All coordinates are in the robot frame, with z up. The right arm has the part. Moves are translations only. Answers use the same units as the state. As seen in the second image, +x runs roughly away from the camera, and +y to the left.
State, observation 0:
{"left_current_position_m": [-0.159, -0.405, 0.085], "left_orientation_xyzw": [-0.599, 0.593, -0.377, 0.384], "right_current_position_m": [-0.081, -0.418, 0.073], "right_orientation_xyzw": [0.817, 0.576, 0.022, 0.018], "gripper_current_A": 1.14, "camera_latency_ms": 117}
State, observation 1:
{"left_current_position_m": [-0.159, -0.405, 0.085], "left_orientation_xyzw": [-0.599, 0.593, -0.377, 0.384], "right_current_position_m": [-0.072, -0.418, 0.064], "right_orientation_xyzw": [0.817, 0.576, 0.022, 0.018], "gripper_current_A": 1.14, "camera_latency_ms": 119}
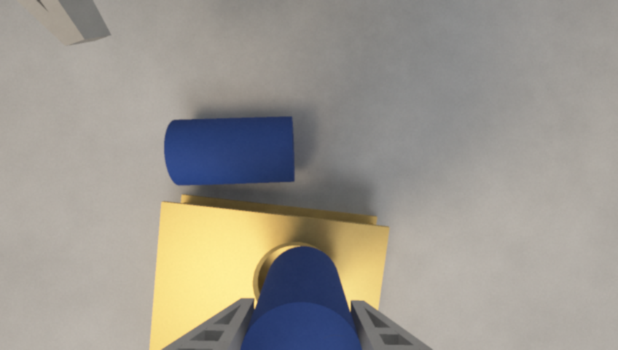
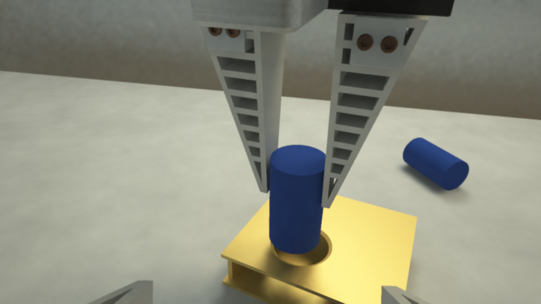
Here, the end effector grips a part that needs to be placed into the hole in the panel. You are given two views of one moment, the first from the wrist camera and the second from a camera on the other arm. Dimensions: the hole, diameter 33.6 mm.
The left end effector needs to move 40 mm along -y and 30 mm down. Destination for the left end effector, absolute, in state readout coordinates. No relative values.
[-0.159, -0.445, 0.055]
